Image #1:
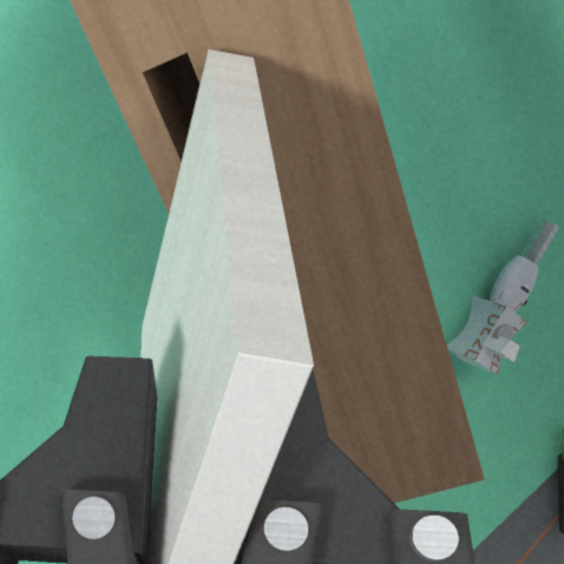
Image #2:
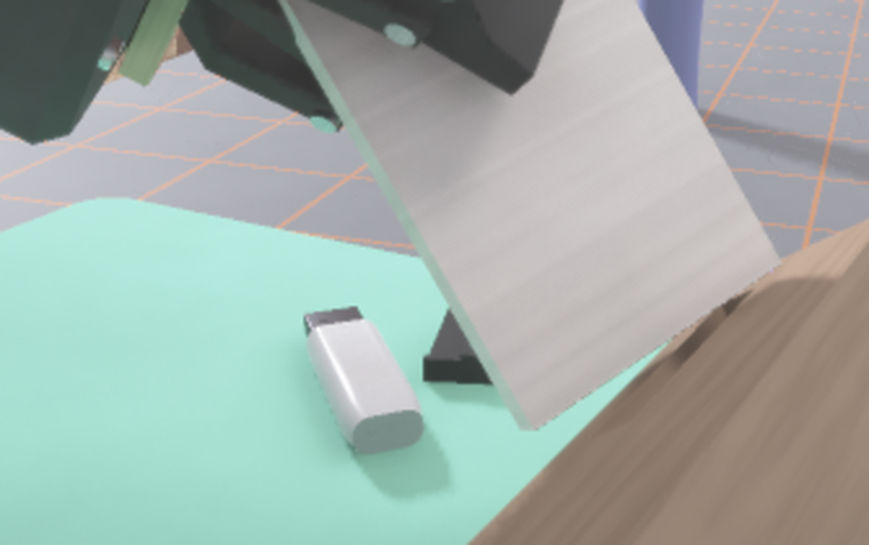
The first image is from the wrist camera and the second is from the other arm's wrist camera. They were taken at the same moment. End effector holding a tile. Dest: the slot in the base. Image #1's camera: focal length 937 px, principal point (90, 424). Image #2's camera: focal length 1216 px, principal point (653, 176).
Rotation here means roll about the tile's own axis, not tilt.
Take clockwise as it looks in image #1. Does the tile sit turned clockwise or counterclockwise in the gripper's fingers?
Clockwise
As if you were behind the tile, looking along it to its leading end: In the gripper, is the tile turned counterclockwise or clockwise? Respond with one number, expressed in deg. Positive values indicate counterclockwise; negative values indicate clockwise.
-12
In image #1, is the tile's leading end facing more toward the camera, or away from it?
Away
